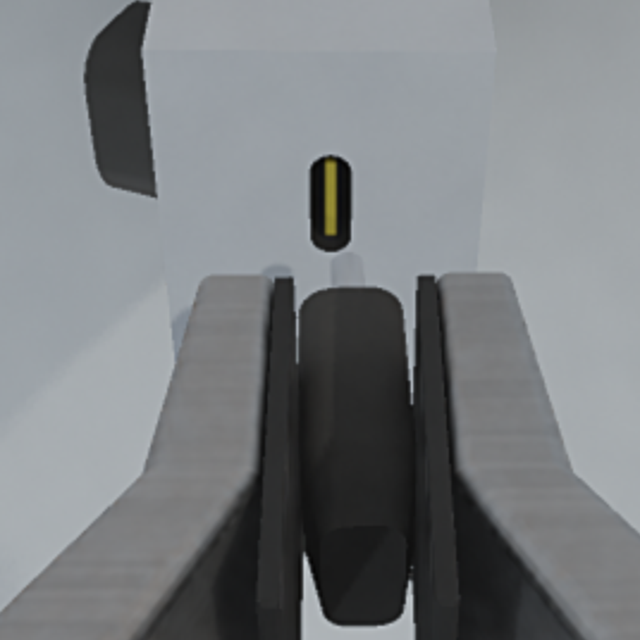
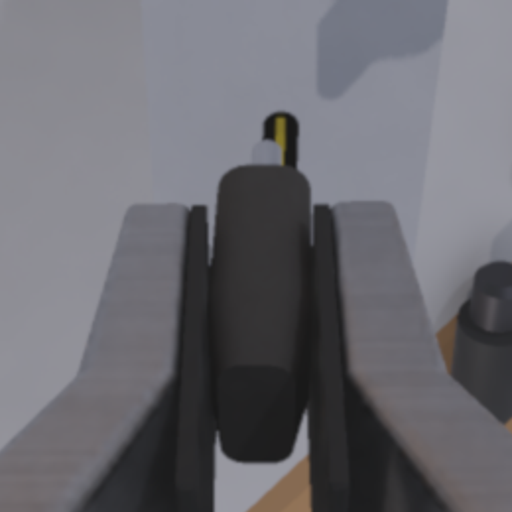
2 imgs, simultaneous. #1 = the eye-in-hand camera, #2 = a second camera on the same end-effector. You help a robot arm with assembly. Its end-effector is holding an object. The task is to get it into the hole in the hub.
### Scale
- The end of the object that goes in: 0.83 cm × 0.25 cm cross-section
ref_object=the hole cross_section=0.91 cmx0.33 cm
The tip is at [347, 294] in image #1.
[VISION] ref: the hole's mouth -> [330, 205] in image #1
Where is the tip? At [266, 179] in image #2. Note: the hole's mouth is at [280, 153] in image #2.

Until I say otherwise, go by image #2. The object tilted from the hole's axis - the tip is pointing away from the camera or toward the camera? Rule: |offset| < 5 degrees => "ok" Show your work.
Tip at [266, 179]
20 mm back along its center line: [259, 341]
If it were straight, that would be at [269, 345]
The difference has a component of 3.4 px toward the camera
At about 9.82 px/mm, that's 3.4 / 9.82 = 0.3 mm
Its back end leans asin(0.3 / 20) = 1° that way, so its tip points away from the camera
Answer: ok
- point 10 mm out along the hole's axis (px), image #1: [329, 285]
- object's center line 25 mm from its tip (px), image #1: [361, 547]
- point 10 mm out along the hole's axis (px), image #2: [282, 223]
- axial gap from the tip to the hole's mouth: 7.6 mm
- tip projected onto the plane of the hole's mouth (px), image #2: [266, 128]
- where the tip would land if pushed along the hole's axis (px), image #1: [347, 233]
